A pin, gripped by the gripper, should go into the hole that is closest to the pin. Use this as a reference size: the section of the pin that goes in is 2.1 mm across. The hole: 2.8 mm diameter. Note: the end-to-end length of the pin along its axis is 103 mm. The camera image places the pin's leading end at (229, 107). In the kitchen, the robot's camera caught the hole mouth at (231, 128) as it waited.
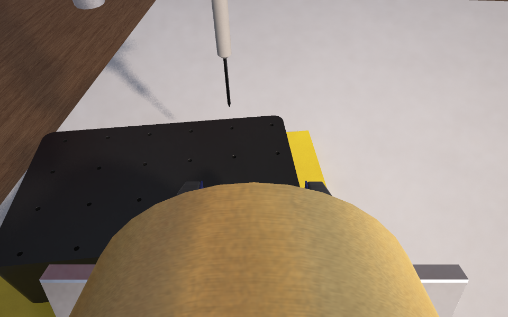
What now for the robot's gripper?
Move the pin 0.5 mm away from the camera. Then guide it straight in.
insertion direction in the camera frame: [0.01, 0.69, 0.72]
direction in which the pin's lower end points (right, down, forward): [0.02, 0.68, 0.74]
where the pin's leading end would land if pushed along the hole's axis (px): (231, 128)
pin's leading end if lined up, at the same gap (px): (229, 106)
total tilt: 1°
